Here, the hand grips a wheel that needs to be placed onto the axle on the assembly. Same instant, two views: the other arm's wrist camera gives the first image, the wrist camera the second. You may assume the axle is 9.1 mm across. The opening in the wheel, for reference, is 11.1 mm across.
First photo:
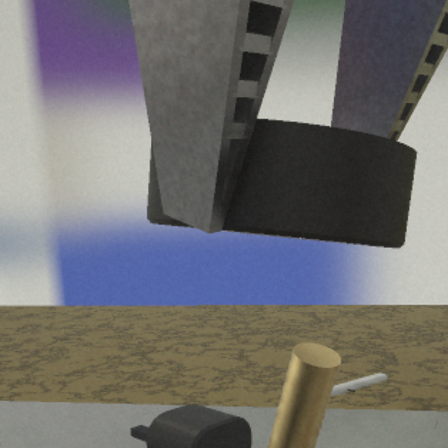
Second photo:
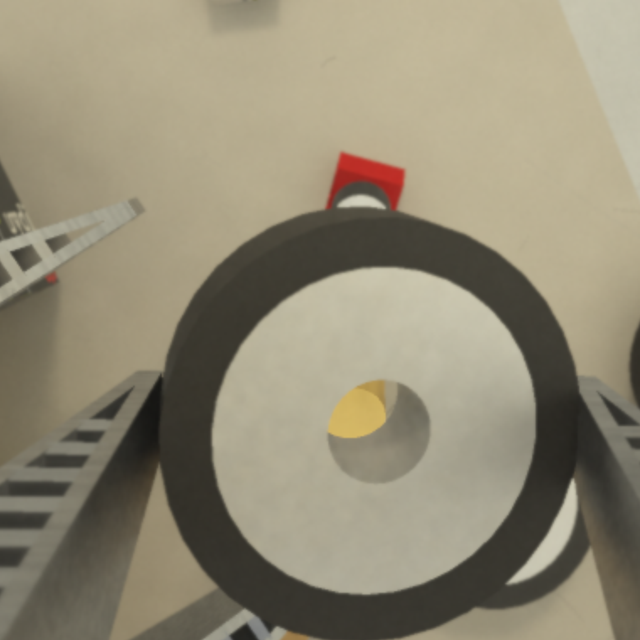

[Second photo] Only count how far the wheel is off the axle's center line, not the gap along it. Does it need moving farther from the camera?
Yes.

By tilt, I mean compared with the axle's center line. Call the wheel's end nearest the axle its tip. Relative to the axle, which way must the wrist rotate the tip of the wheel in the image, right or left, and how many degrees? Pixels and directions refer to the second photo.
Right, 11 degrees

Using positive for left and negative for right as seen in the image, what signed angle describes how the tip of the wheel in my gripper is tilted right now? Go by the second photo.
11°

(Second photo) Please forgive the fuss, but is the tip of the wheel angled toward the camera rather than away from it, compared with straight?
No
